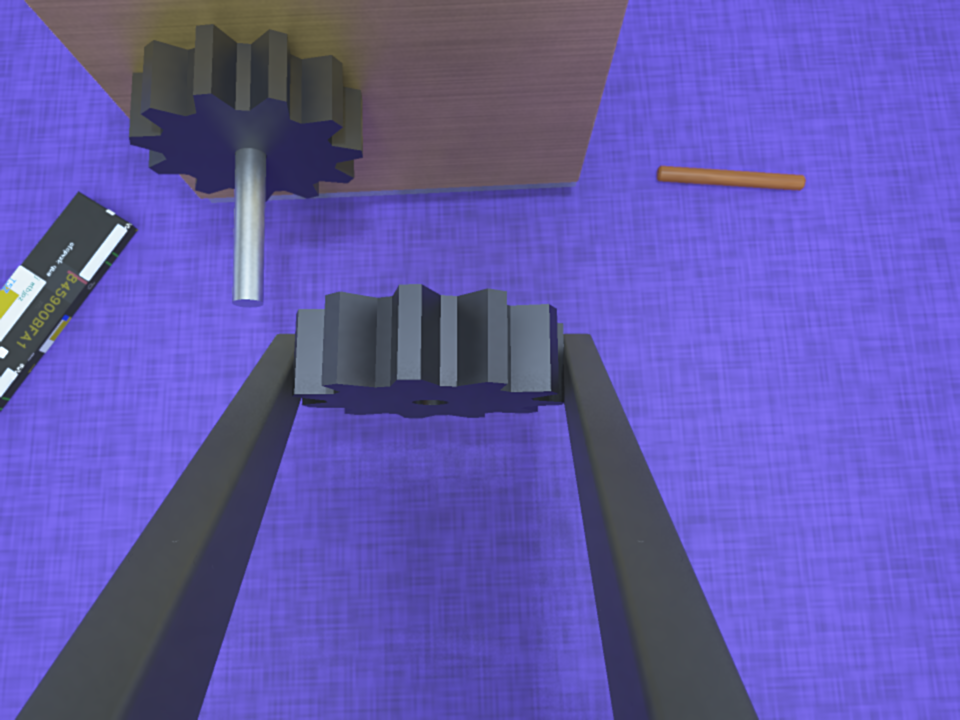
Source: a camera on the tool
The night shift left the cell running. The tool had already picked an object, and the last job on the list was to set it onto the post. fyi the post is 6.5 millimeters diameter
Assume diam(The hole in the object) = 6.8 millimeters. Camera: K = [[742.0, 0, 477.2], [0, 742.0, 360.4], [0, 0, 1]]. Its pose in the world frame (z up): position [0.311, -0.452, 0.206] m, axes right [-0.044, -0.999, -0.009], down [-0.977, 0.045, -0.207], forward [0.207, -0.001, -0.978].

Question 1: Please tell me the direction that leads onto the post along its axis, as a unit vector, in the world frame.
[1.00, 0.00, 0.00]

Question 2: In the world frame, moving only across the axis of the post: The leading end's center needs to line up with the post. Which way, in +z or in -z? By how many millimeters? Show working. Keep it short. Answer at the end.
Move right ≈ -36.2 mm, along [0.00, -0.98, -0.19]
Move away from the camera ≈ 25.0 mm, along [0.00, 0.19, -0.98]
z: -36.2 × -0.19 + 25.0 × -0.98 = -17.6 mm
Answer: -z, 17.6 mm

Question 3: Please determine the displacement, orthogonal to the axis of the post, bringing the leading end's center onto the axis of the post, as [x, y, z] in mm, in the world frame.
[0.0, 40.4, -17.5]

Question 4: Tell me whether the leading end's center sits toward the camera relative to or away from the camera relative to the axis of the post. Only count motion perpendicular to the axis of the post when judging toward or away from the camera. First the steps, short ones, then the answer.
Leading end at [431, 323], post at [247, 303]
Gap along the axis ≈ 10.9 mm
Pushed straight on, it lands at [429, 268]
Its miss has a component of 37.9 px toward the camera
Scale that way ≈ 1.51 px/mm
Offset = 37.9 / 1.51 = 25.1 mm
Answer: Toward

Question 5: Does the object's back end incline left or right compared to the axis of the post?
Left

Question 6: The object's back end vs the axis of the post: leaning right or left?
Left

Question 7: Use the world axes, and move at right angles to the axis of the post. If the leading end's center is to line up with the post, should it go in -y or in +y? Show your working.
Move right ≈ -36.2 mm, along [0.00, -0.98, -0.19]
Move away from the camera ≈ 25.0 mm, along [0.00, 0.19, -0.98]
y: -36.2 × -0.98 + 25.0 × 0.19 = 40.2 mm
Answer: +y

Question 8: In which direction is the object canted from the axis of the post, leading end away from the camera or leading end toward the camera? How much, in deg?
Toward, 1°

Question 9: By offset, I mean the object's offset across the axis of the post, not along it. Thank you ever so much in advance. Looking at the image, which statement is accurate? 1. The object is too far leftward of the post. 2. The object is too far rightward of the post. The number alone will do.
2

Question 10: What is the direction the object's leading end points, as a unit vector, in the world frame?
[1.00, -0.04, 0.01]

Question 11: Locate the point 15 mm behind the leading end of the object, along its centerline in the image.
[430, 402]

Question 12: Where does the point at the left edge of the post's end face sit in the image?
[232, 303]

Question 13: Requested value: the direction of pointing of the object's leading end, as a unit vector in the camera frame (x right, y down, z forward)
[0.00, -0.98, 0.20]

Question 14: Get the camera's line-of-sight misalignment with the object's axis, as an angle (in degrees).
76°

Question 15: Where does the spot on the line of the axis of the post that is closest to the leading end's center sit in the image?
[246, 353]

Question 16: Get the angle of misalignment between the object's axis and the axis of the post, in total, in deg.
3°
